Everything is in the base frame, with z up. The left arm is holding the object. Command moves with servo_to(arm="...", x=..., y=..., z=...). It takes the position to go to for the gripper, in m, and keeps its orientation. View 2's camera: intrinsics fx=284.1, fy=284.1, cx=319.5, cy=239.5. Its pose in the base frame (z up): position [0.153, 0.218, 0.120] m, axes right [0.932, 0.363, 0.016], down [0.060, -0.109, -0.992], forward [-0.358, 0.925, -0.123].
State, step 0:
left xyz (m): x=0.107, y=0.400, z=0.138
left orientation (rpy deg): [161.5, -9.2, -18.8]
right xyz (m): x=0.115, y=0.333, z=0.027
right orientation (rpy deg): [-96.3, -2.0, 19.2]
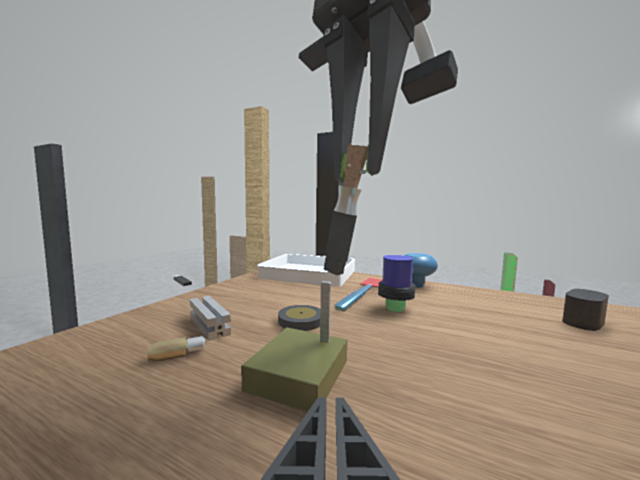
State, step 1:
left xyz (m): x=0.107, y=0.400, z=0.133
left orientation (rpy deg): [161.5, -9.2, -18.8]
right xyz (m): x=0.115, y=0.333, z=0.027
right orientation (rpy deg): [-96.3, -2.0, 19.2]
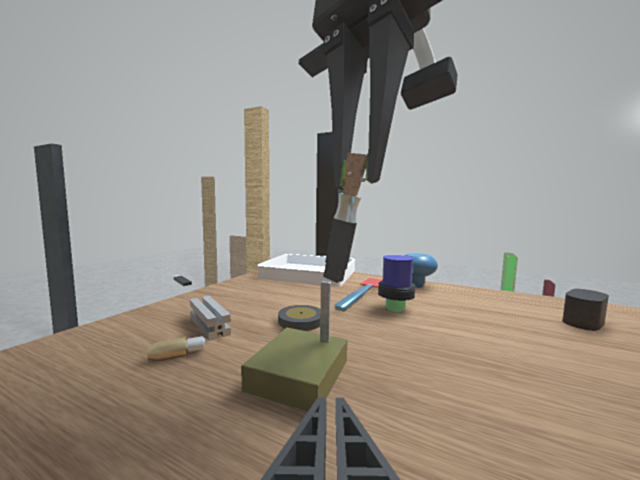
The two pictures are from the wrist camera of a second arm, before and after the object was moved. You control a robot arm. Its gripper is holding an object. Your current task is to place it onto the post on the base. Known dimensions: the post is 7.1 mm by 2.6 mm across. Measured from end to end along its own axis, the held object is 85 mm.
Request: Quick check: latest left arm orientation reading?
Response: [161.5, -9.2, -18.8]
